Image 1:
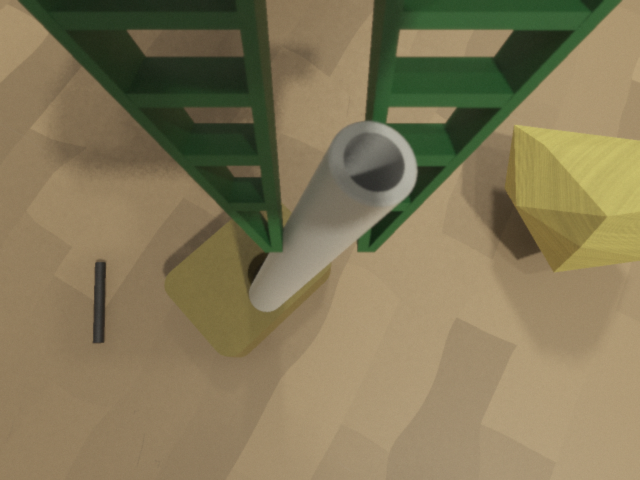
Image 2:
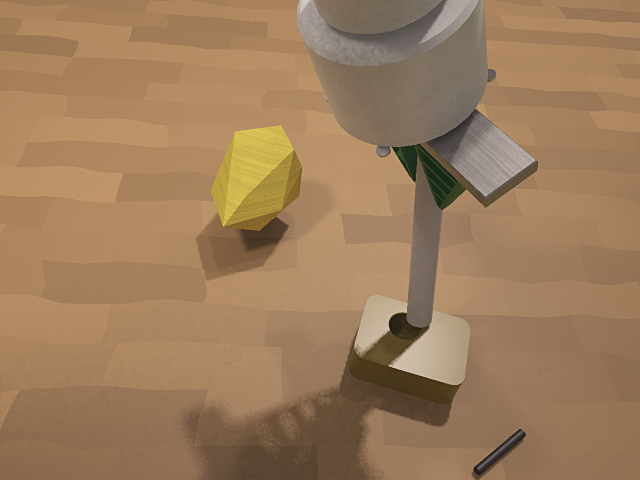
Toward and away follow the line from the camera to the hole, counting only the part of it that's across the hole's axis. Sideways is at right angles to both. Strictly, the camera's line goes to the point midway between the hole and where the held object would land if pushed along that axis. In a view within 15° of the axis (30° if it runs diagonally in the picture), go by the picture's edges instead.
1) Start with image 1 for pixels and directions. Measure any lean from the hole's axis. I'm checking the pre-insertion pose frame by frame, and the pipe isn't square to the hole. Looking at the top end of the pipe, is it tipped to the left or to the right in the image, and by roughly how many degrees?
To the right, about 14°
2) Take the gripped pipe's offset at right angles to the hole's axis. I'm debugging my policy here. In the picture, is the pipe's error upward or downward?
Downward
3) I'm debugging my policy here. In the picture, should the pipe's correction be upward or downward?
Upward
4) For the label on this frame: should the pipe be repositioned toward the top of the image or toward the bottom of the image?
Top
